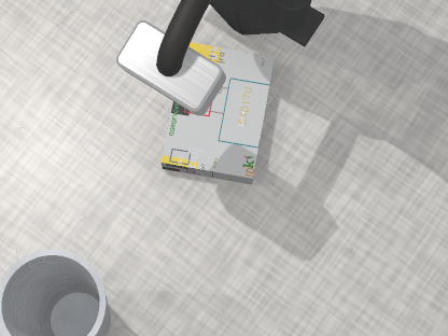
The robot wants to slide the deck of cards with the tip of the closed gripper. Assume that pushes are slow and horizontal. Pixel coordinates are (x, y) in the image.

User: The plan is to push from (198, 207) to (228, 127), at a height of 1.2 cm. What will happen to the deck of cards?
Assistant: It slides, and turns counterclockwise by about 5° (seen from above).
